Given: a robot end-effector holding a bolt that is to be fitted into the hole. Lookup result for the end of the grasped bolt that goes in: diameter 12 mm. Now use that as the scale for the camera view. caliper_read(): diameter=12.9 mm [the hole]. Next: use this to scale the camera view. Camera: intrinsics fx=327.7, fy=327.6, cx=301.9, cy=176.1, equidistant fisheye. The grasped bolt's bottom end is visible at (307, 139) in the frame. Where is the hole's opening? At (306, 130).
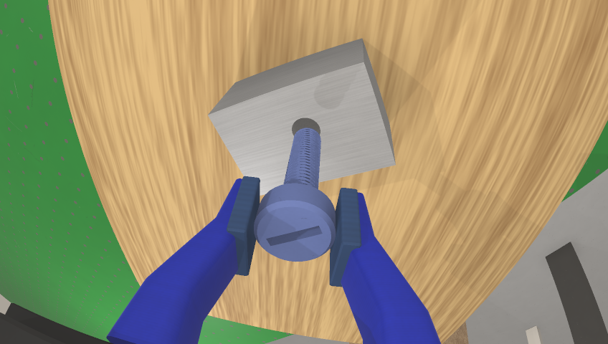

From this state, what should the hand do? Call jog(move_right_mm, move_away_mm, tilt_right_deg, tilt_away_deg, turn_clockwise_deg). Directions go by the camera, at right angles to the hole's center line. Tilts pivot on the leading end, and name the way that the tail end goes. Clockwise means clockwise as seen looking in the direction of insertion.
jog(-1.7, 0.2, -3, 7, 0)
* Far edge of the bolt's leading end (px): (304, 151)
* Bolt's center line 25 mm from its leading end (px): (303, 169)
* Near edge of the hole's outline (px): (309, 118)
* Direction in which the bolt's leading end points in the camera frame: [0.07, -0.53, 0.84]
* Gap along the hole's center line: 7.5 mm
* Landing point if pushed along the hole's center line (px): (309, 131)
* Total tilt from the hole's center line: 7°
